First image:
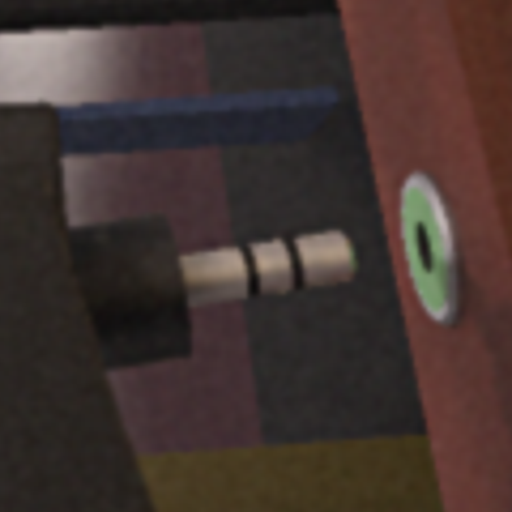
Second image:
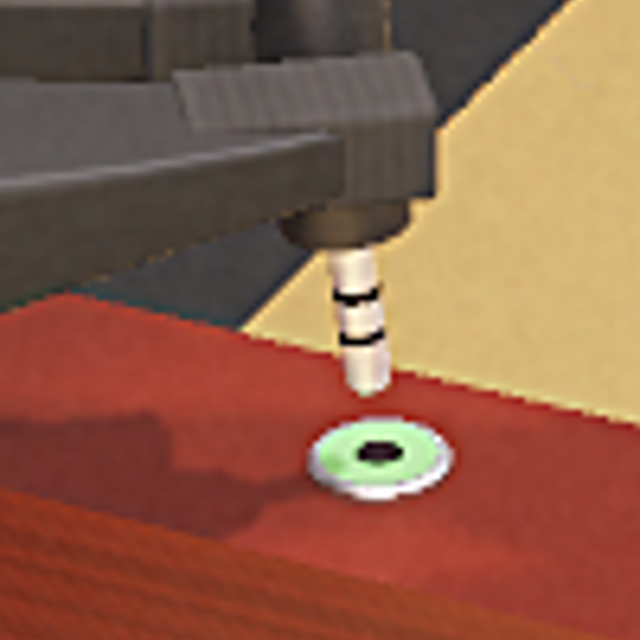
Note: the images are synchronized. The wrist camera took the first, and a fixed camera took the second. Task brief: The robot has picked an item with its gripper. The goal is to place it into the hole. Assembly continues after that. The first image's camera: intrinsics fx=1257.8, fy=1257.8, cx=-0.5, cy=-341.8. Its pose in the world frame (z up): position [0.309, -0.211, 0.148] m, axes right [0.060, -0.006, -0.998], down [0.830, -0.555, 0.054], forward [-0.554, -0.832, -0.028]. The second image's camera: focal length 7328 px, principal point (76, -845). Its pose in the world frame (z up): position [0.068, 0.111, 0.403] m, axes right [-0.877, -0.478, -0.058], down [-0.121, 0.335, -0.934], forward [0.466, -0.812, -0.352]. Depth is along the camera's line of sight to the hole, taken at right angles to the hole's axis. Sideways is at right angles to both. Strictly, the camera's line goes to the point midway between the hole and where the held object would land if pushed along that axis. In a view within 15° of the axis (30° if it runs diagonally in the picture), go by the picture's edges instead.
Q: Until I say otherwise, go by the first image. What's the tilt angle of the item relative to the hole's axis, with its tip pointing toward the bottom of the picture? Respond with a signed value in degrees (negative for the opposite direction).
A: -5
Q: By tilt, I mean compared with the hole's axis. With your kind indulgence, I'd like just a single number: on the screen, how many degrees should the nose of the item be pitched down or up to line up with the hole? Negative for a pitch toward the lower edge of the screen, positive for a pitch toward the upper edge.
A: -5°
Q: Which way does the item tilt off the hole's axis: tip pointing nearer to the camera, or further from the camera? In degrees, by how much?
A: 1° further
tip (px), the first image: (349, 255)
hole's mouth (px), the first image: (424, 247)
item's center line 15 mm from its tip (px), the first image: (162, 285)
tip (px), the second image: (369, 385)
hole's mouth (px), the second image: (378, 453)
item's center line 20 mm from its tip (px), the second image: (336, 148)
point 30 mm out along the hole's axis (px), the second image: (361, 102)
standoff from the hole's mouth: 6.1 mm
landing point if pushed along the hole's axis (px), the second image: (373, 455)
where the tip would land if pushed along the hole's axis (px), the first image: (426, 249)
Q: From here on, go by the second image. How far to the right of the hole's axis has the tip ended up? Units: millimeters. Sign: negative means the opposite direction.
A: -0.4
